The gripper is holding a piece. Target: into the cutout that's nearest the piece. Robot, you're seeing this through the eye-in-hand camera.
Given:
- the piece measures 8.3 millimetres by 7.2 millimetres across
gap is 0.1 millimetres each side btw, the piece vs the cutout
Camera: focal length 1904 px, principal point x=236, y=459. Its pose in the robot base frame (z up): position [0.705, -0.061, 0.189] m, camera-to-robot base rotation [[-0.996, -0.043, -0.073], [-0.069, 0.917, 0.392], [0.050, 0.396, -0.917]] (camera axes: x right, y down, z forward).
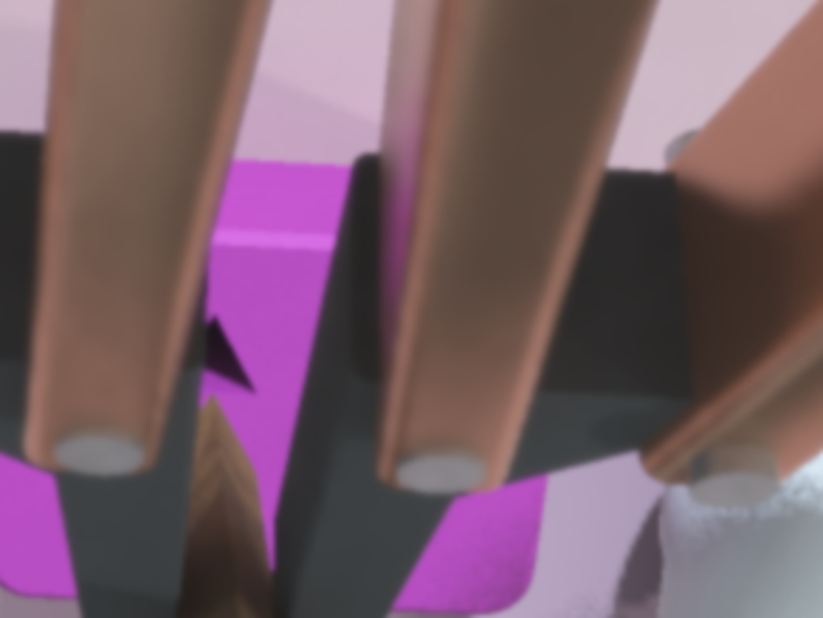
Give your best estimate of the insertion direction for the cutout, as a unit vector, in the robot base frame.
[0.00, 0.00, -1.00]
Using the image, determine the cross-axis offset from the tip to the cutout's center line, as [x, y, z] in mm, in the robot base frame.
[-0.6, -1.8, 0.0]
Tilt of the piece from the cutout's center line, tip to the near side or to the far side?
near side
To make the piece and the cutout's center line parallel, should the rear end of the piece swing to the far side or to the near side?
near side
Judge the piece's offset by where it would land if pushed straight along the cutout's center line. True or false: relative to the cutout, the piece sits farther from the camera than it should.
True
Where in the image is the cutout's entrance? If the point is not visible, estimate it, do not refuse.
x=211, y=366
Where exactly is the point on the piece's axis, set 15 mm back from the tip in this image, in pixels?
x=218, y=525
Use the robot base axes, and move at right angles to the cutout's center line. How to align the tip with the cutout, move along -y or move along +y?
-y
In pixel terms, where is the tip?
x=209, y=443
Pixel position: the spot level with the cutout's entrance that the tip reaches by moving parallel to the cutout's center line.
x=203, y=384
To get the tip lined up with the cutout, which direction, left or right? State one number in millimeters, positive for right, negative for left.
0.9
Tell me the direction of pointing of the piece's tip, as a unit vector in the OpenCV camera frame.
[-0.06, -0.43, 0.90]
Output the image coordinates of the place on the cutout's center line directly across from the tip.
x=217, y=424
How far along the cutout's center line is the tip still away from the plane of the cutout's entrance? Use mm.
13.9 mm
